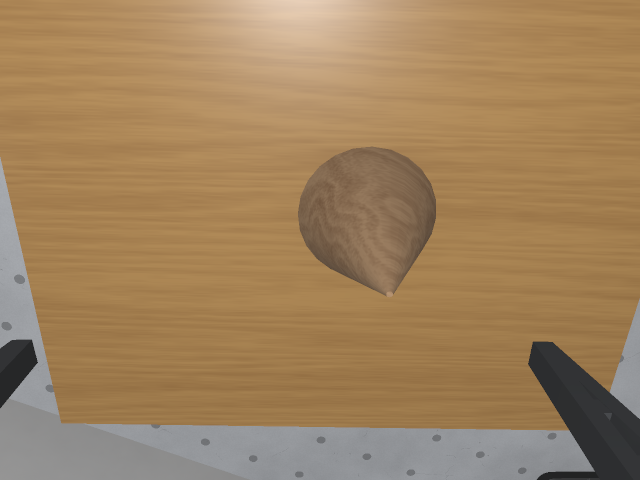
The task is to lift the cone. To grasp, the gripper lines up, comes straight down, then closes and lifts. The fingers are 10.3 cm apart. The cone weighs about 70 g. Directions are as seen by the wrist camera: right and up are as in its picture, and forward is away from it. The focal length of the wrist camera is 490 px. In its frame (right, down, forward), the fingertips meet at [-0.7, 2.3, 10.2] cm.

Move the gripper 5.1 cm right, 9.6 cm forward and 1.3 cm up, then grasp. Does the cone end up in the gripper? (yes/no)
yes
